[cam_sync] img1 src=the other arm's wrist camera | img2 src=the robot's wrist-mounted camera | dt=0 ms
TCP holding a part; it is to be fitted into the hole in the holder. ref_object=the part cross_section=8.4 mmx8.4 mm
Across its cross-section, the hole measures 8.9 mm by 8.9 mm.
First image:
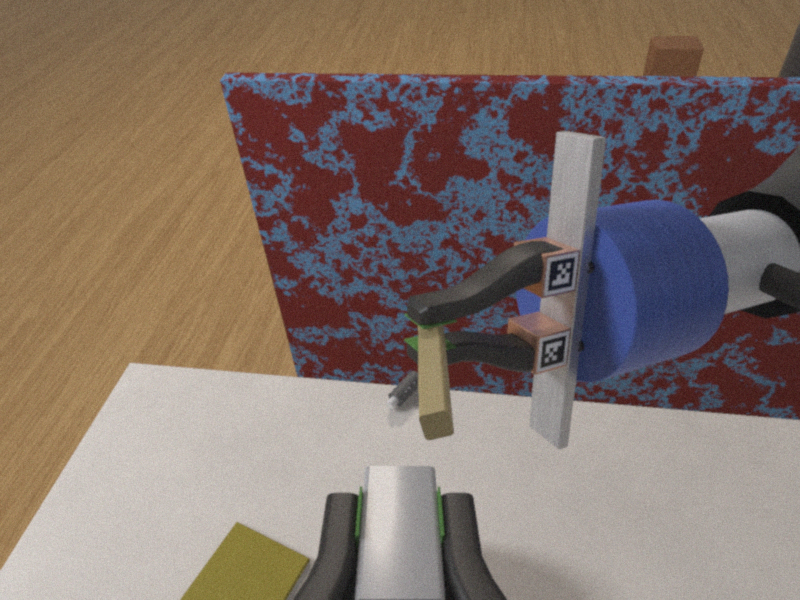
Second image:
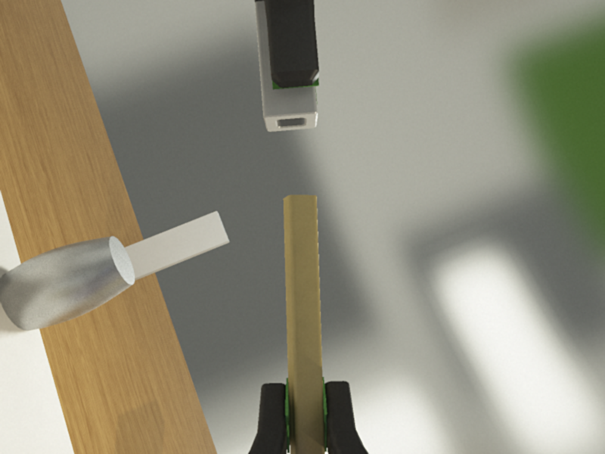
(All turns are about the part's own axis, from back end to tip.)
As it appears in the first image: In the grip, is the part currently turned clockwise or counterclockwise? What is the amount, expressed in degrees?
16° counterclockwise
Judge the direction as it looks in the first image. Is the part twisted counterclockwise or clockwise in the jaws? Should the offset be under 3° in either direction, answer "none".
counterclockwise
